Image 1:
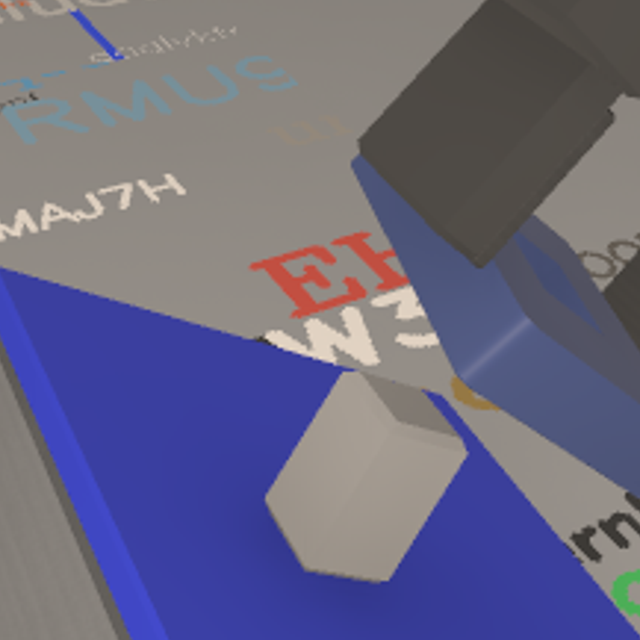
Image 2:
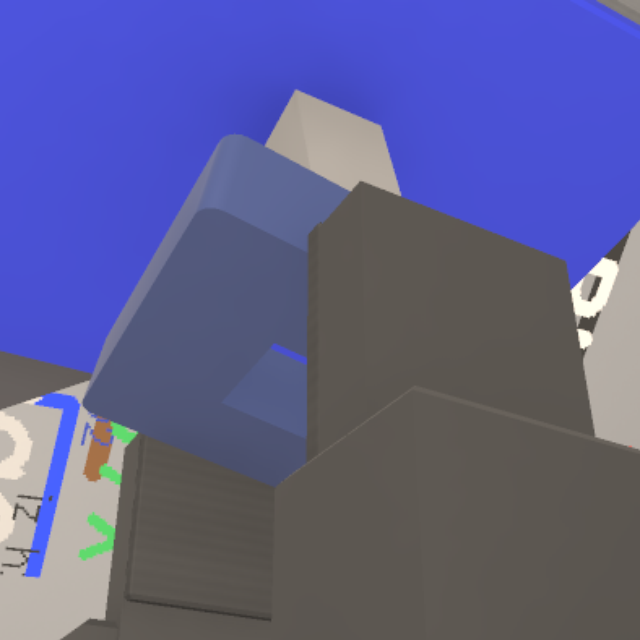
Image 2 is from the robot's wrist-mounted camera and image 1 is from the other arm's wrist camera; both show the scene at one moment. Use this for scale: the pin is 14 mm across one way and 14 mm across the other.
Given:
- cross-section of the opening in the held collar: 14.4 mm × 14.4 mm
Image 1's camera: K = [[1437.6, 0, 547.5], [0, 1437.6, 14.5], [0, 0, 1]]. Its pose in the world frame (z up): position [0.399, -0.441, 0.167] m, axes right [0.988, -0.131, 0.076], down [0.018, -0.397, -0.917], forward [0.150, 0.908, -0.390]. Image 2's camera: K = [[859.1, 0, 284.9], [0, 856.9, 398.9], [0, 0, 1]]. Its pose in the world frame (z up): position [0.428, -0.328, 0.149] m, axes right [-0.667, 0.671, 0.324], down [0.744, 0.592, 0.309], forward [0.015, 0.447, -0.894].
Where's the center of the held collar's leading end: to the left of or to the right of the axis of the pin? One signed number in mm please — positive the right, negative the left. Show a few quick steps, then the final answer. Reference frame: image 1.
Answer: Leading end at x=493, y=328, pin at x=410, y=404
Gap along the axis ≈ 14.7 mm
Pushed straight on, it lands at x=435, y=421
Its miss has a component of 30.6 px to the right
Scale that way ≈ 7.57 px/mm
Offset = 30.6 / 7.57 = 4.0 mm
Answer: 4.0

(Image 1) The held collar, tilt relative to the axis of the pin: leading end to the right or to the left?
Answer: Left

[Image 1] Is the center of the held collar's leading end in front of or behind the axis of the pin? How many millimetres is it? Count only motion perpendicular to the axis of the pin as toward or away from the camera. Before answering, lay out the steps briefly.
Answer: Image 1: leading end at x=493, y=328, pin at x=410, y=404
Image 2: leading end at x=317, y=329, pin at x=334, y=241
Let g be the gap along the axis, d the offset away from image 1's camera, and s the offset to the right in image 1
s ≈ 4.0 mm
In image 1 it looks 13.8 mm out along the axis: 0.95 g + 0.32 d = 13.8
In image 2 it looks 9.7 mm out along the axis: 0.65 g + 0.76 d + 0.1 s = 9.7
Solving: g = 14.6 mm, d = -0.3 mm
Answer: In front, 0.3 mm

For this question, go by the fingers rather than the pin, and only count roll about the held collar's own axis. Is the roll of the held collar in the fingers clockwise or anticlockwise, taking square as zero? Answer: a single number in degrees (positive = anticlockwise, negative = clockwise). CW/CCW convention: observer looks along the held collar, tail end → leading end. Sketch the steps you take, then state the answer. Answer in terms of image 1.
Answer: Across its leading end, its midline runs from x=437, y=227 to x=559, y=448
Square in the fingers, that would run from x=440, y=229 to x=556, y=446
So it's rolled about 1° anticlockwise
Answer: 1
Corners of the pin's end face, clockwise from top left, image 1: x=359, y=370, x=421, y=389, x=461, y=438, x=397, y=421
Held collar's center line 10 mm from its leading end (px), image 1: x=550, y=278
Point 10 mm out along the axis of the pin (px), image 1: x=449, y=341
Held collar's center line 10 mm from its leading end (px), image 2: x=303, y=396
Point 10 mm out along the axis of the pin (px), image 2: x=344, y=294
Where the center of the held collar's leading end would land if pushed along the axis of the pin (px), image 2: x=304, y=250

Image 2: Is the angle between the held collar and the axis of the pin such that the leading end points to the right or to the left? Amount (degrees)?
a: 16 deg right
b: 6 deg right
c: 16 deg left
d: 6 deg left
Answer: a
